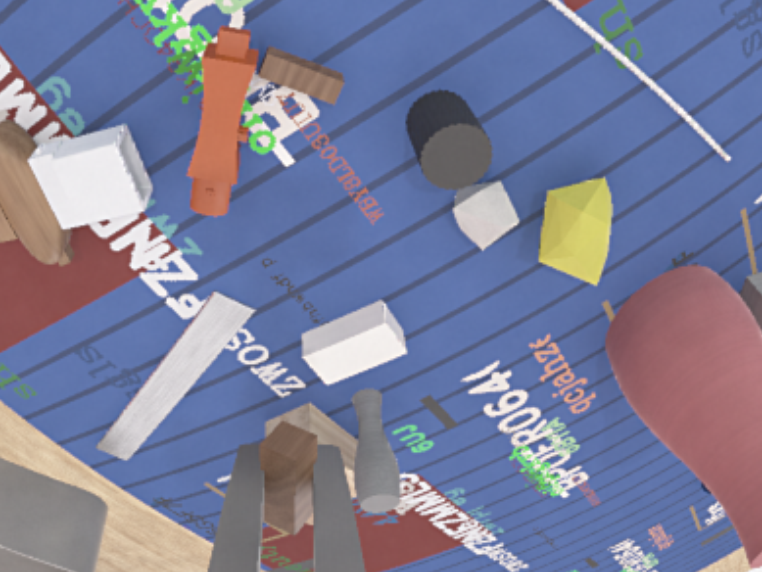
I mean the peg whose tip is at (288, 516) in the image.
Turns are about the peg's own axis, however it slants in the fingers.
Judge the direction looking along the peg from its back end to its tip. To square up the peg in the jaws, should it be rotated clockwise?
no
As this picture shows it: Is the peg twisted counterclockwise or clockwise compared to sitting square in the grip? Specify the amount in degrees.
31° clockwise
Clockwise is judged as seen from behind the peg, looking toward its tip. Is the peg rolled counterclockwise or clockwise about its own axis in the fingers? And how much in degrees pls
31° clockwise
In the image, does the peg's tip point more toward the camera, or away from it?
away
